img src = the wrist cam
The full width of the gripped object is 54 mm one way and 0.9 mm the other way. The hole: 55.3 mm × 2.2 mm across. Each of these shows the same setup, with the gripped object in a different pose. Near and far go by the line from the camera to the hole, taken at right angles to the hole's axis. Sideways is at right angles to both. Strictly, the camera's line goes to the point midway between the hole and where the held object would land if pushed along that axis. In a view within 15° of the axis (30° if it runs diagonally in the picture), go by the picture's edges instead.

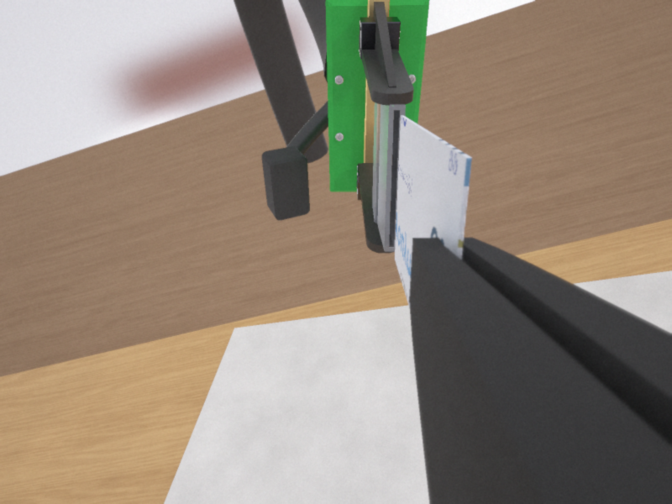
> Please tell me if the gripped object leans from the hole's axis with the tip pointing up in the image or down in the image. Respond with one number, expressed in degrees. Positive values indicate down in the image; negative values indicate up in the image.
0

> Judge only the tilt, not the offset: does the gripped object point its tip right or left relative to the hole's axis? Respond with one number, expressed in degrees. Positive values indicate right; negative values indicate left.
0

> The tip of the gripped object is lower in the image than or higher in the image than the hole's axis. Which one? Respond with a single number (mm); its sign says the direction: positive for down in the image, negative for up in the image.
0.0

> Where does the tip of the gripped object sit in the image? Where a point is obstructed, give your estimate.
(398, 191)

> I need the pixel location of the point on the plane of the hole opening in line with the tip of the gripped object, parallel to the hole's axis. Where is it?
(394, 182)

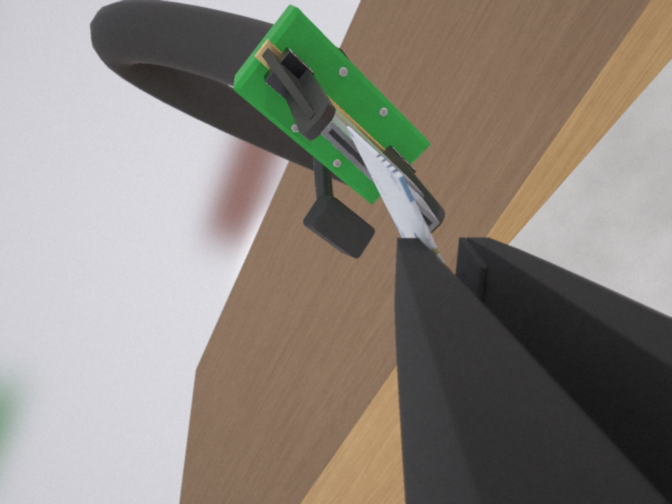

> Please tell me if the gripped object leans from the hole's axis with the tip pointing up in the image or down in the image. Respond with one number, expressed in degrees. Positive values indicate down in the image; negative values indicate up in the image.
0

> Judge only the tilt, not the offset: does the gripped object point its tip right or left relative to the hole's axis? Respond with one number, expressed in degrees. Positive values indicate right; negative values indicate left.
-5

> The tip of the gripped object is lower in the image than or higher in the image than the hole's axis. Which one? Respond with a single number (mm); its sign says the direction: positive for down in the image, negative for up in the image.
2.4

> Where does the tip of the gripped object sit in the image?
(380, 192)

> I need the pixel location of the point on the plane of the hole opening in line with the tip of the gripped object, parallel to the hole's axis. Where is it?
(378, 186)

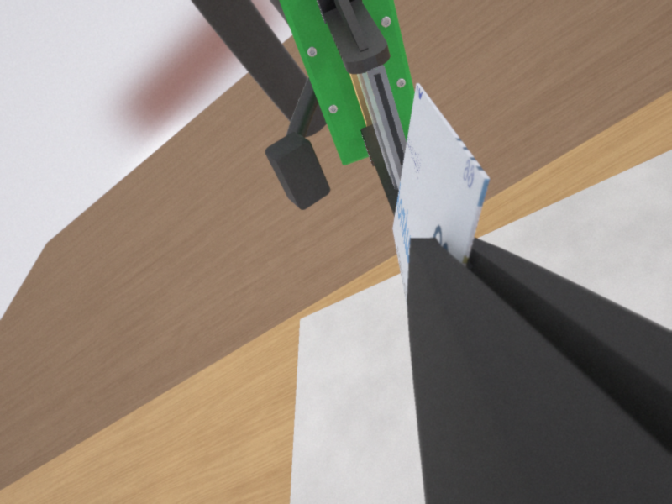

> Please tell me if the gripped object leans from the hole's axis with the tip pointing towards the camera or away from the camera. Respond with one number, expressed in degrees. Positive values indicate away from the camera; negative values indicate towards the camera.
-1

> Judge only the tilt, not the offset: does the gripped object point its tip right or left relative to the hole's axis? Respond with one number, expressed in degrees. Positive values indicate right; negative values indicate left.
4

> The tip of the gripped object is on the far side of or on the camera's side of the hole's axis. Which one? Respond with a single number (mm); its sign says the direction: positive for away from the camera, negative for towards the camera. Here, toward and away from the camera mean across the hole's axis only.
3.0

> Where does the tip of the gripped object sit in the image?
(404, 162)

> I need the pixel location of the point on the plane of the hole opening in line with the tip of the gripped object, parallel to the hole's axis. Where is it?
(401, 157)

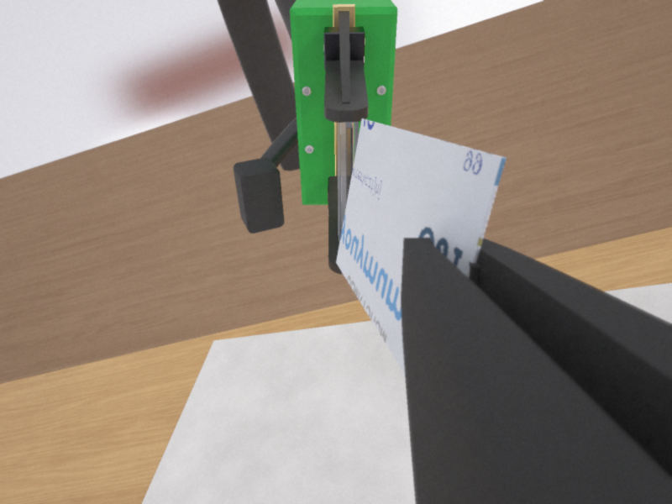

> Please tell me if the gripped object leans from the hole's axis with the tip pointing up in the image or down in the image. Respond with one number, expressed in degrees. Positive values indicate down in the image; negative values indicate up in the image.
0

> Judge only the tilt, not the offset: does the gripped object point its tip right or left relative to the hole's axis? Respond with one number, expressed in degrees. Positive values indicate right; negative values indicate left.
-14

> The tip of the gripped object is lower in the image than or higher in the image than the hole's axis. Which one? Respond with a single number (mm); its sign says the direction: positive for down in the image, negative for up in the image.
-4.4

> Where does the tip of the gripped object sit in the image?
(349, 194)

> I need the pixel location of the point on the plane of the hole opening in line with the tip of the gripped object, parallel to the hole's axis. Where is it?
(349, 191)

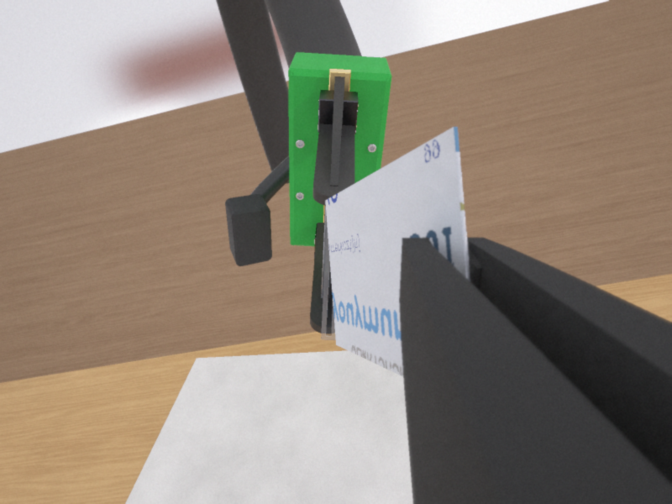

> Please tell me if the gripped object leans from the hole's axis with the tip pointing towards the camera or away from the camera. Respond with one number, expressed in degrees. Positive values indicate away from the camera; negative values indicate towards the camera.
26

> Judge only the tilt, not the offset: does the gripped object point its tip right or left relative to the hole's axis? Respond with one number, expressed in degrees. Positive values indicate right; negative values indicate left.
-17

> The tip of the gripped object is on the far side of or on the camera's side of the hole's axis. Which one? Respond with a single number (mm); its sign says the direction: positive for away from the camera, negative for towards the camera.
-7.2

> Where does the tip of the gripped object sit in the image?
(331, 272)

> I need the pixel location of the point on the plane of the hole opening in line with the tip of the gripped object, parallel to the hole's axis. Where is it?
(332, 260)

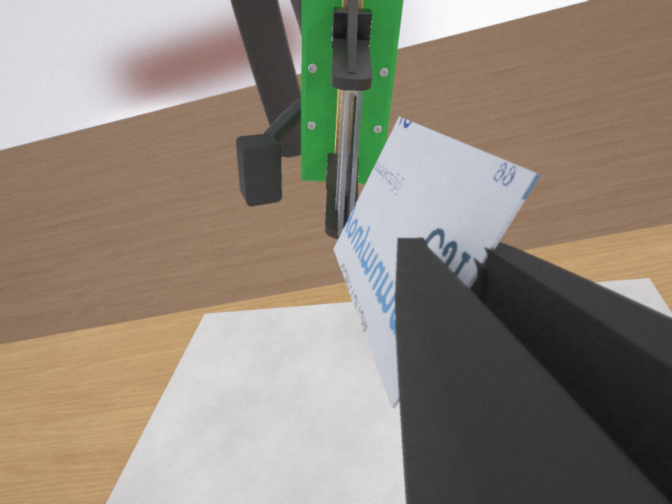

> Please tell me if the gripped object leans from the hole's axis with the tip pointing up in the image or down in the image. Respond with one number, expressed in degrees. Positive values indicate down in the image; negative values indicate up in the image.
-2

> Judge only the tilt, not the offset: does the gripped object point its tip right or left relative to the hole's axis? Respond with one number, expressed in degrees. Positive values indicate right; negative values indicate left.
-9

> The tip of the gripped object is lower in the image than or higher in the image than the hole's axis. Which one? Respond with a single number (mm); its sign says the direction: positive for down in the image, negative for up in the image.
2.9

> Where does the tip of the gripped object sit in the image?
(365, 186)

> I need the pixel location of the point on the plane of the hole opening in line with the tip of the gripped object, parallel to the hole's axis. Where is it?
(362, 175)

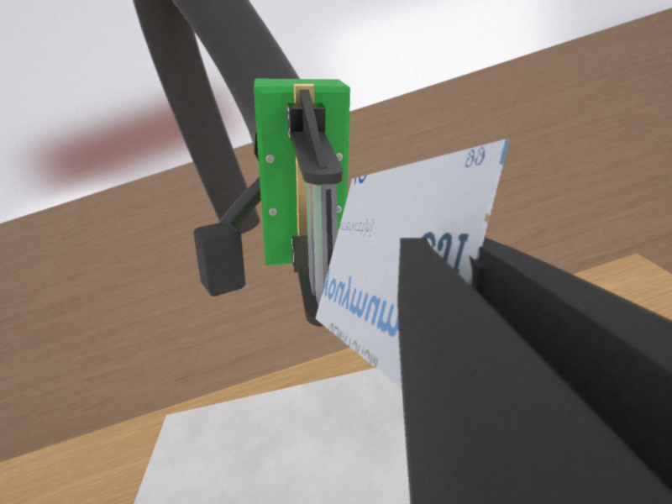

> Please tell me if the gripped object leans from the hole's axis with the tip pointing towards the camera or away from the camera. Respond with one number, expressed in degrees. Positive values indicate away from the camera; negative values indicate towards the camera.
3

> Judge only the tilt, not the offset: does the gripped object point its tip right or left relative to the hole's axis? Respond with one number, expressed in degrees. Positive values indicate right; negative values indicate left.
-12

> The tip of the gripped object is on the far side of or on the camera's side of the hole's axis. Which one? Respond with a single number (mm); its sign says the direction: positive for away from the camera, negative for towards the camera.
-6.1

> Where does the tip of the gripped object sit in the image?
(334, 248)

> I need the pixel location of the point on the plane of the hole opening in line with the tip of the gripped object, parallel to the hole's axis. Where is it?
(329, 240)

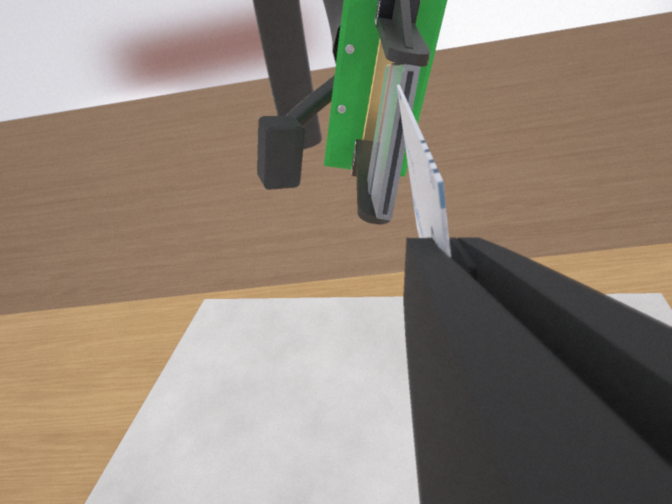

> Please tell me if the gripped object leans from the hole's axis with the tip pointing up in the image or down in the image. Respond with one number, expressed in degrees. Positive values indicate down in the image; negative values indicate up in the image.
-9

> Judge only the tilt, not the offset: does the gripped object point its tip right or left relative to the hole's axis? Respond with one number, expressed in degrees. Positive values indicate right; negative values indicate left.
2

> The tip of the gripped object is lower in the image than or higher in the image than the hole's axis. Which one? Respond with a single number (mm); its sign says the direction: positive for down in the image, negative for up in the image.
3.1

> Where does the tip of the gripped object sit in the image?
(408, 162)

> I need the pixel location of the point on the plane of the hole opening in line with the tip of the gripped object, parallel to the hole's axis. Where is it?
(403, 155)
